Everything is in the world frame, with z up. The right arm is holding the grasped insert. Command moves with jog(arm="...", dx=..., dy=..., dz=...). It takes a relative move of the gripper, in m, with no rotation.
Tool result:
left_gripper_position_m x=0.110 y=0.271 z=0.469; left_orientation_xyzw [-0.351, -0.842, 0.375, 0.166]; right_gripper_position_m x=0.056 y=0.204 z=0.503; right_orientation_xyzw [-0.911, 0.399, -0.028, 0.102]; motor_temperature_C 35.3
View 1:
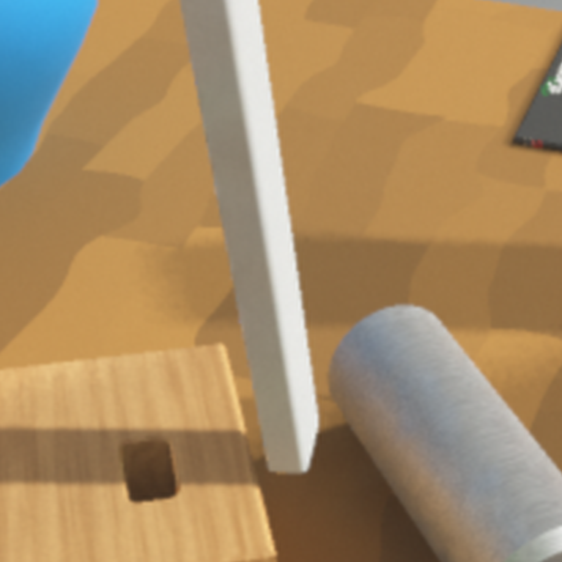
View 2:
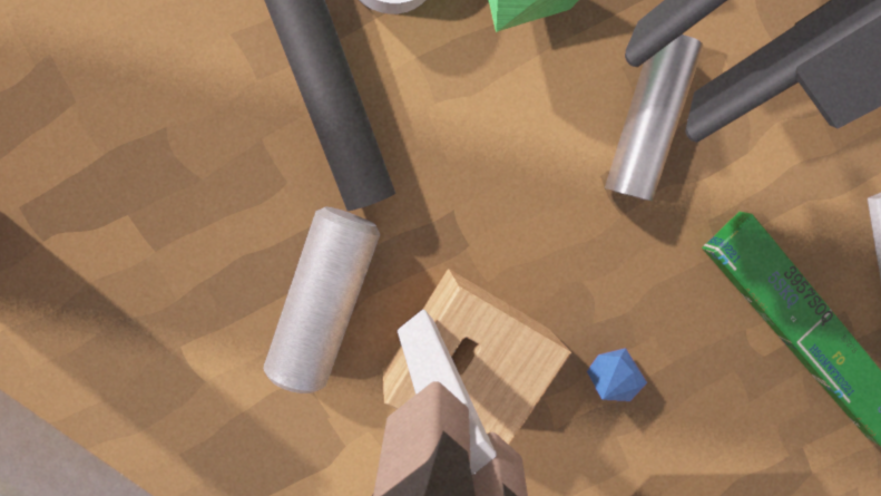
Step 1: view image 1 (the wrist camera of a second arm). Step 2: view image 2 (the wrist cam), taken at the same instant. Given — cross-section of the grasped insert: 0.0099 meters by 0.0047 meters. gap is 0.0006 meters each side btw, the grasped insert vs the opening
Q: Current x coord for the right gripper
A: 0.056 m
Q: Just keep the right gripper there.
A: jog(arm="right", dx=0.000, dy=0.000, dz=0.000)
